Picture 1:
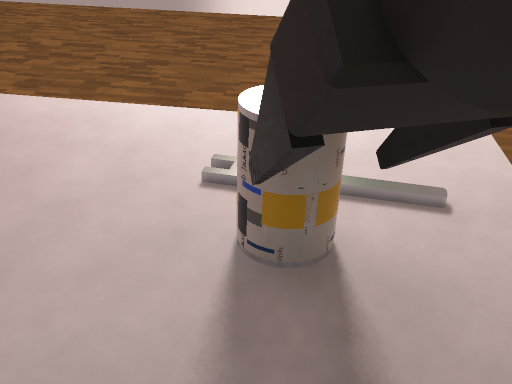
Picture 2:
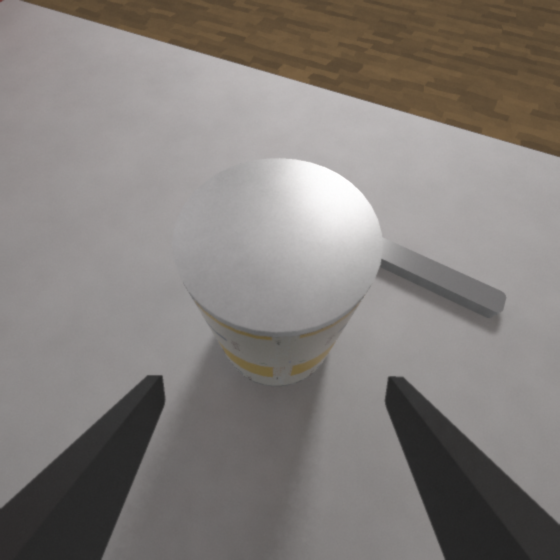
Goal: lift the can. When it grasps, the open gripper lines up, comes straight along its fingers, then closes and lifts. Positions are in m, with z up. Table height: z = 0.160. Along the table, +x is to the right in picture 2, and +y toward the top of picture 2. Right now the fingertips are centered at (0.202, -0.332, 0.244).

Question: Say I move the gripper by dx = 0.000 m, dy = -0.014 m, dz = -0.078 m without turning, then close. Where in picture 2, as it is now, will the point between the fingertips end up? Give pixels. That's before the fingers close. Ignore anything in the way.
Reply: (274, 434)

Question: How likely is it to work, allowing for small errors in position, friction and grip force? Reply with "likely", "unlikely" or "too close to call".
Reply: unlikely

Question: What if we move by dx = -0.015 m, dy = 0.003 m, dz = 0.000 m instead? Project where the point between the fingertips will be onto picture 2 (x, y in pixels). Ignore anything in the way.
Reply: (234, 379)

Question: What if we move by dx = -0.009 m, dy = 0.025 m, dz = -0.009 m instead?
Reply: (253, 328)
